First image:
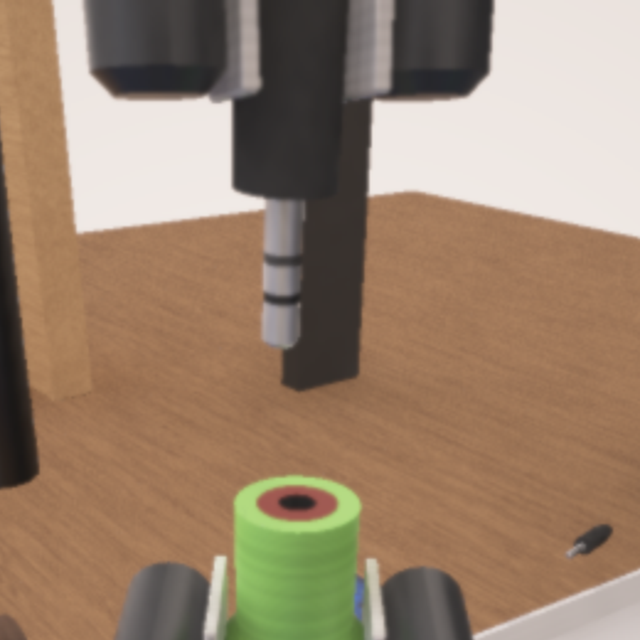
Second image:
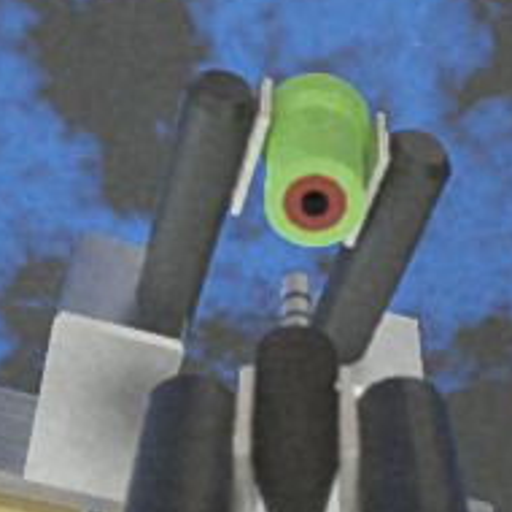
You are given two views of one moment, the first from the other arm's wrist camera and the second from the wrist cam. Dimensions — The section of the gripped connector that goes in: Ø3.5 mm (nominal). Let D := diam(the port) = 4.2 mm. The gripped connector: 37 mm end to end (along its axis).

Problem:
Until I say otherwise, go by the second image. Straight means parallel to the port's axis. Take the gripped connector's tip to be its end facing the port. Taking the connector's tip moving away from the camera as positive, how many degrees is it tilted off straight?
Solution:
-2°
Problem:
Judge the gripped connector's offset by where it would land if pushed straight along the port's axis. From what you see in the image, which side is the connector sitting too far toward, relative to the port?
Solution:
The left
